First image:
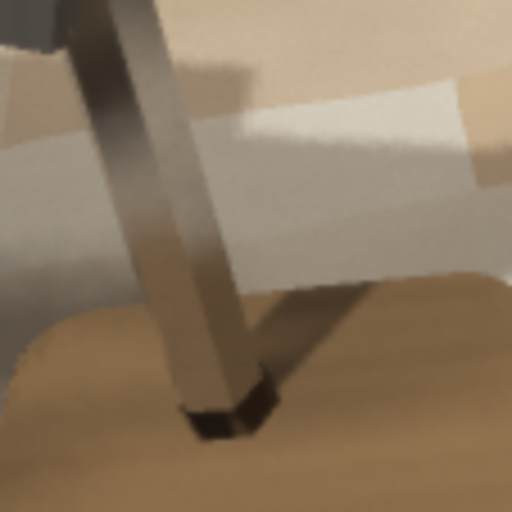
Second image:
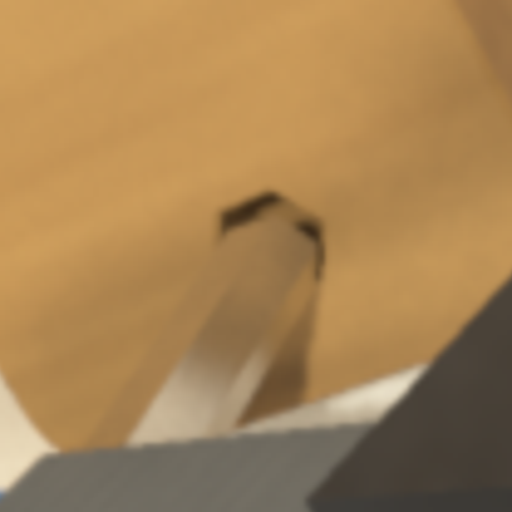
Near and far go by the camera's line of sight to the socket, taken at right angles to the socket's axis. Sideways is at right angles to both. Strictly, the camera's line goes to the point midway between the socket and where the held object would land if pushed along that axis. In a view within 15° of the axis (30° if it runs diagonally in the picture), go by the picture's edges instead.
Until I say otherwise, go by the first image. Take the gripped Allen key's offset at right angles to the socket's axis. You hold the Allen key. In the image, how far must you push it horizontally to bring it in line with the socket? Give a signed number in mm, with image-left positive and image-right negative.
-1 mm
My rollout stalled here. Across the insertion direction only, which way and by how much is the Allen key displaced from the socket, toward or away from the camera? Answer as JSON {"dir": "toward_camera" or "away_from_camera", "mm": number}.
{"dir": "away_from_camera", "mm": 1}
